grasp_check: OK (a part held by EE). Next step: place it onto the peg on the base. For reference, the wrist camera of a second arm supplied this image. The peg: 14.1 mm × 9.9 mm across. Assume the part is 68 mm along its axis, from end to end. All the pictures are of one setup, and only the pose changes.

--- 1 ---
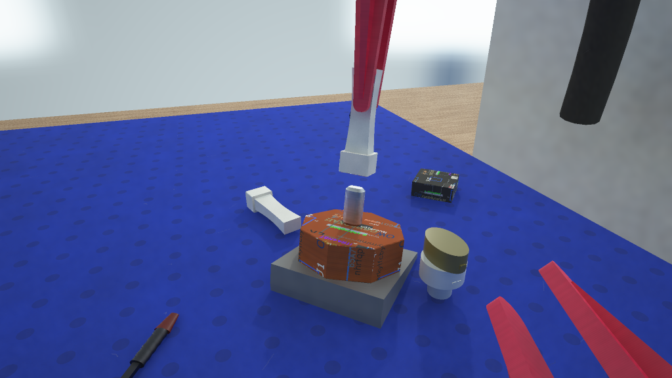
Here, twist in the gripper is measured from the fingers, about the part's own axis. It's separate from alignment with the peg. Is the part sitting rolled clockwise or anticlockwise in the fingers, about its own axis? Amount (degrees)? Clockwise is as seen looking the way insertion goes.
0°

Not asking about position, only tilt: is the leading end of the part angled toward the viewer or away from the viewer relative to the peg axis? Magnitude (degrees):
0°

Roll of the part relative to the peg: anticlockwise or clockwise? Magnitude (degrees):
0°
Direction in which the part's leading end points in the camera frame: [-0.08, 0.96, 0.27]

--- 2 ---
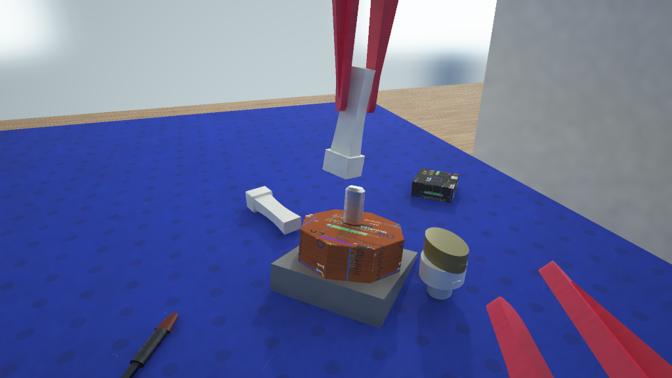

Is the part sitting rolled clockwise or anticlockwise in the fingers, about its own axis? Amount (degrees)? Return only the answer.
28° anticlockwise

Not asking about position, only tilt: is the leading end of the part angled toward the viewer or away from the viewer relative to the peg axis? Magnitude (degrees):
4° away

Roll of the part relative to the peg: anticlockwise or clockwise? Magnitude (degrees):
15° clockwise
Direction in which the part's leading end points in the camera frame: [-0.17, 0.93, 0.33]

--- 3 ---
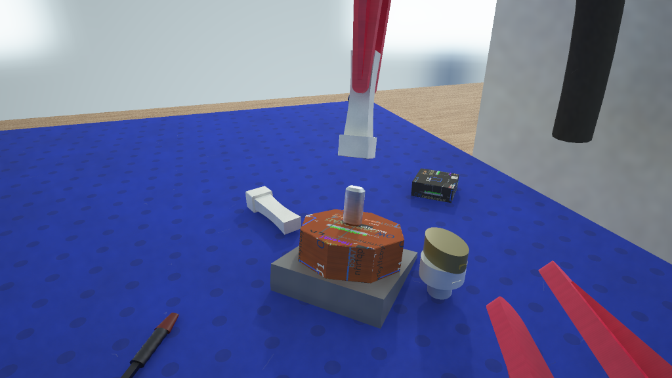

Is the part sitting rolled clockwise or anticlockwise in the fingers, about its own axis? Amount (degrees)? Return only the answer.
1° anticlockwise

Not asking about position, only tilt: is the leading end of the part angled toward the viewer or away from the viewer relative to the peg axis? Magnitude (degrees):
7° toward

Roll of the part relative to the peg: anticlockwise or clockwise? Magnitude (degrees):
1° anticlockwise
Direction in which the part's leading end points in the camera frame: [-0.08, 0.99, 0.14]

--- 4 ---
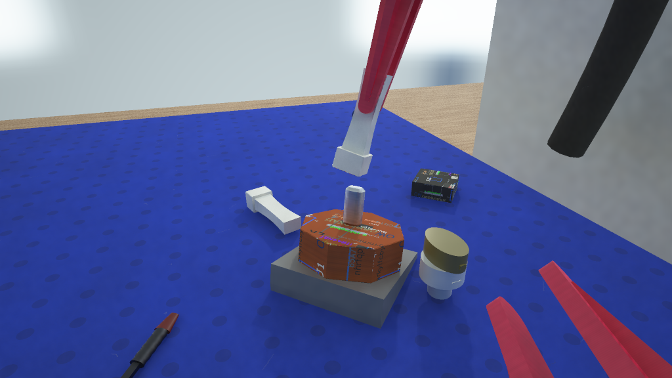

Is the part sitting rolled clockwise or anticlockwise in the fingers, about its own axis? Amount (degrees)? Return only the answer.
0°

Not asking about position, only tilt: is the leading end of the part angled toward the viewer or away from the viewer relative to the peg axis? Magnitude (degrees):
2° away

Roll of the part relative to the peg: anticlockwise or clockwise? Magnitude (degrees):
0°
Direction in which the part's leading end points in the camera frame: [-0.26, 0.92, 0.30]

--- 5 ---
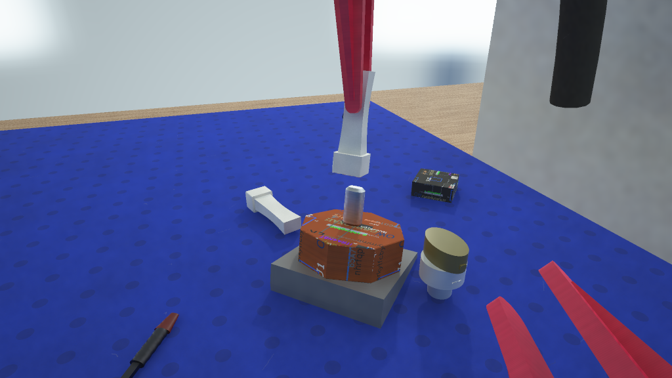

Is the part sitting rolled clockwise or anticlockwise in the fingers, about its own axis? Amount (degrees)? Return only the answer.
1° clockwise

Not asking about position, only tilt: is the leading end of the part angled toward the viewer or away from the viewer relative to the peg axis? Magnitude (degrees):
0°

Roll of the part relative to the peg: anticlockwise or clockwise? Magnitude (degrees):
1° anticlockwise
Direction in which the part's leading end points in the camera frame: [-0.08, 0.96, 0.27]

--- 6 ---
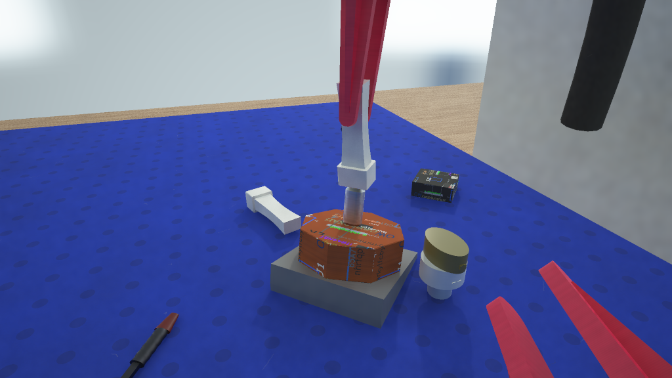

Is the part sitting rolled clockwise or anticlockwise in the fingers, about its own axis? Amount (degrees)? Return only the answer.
0°

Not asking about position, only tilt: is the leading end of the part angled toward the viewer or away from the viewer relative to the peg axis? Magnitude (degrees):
15° away

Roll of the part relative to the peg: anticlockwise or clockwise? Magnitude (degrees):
0°
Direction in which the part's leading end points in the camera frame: [0.06, 0.87, 0.50]

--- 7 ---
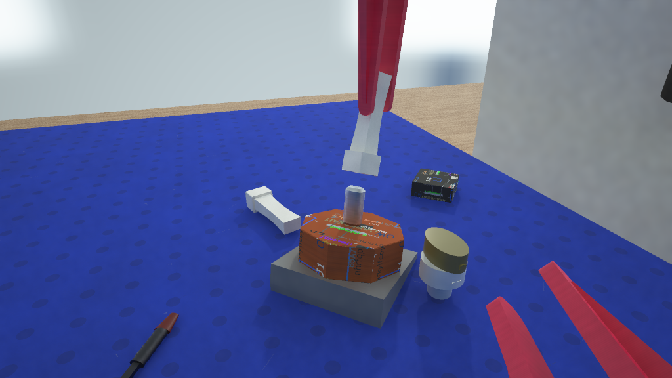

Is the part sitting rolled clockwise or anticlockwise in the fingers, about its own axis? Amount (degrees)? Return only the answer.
16° clockwise

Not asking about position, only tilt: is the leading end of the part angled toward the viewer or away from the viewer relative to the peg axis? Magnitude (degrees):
12° toward

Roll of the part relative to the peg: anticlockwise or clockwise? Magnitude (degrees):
32° clockwise
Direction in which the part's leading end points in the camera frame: [-0.18, 0.98, 0.06]

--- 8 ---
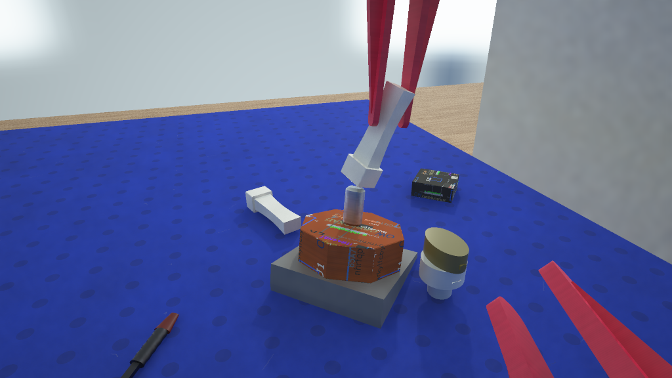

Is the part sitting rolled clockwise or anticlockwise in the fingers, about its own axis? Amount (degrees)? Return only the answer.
23° anticlockwise

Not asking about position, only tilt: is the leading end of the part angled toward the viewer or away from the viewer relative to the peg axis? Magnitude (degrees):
7° away

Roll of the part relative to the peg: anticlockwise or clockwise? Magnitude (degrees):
26° clockwise
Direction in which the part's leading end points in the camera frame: [-0.38, 0.85, 0.37]
